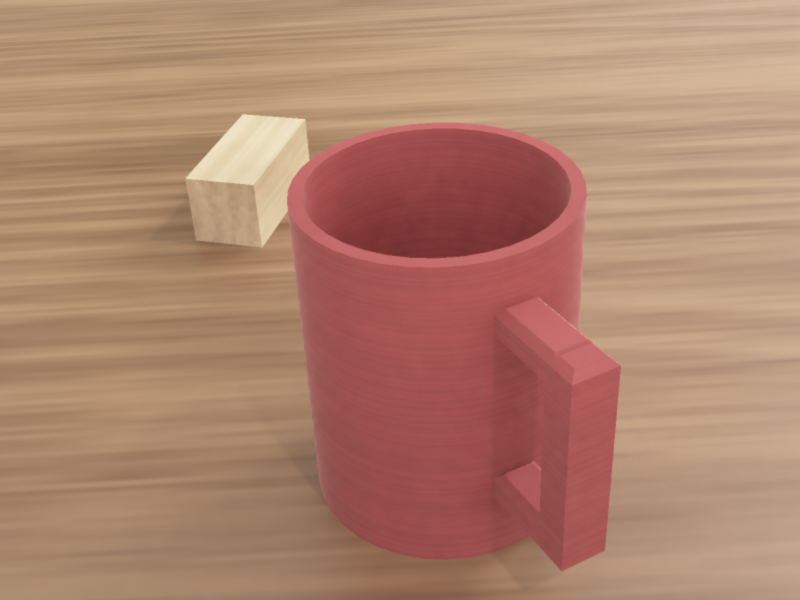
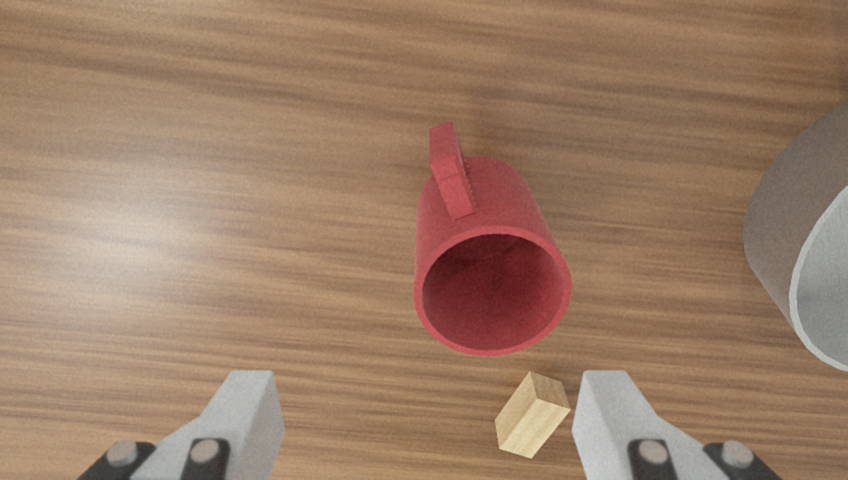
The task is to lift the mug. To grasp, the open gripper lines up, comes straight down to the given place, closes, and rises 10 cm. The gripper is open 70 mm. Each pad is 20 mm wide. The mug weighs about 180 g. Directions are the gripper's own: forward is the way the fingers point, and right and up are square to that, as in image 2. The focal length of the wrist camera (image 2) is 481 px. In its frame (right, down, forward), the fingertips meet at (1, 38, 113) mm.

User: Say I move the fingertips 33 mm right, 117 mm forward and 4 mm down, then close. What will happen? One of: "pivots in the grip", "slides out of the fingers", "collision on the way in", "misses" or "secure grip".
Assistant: secure grip

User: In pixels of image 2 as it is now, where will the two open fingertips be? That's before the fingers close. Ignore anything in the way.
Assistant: (423, 209) and (578, 209)

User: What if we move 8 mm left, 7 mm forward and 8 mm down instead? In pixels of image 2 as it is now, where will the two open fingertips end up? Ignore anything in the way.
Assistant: (260, 404) and (534, 405)

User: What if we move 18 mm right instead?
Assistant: (355, 402) and (654, 402)
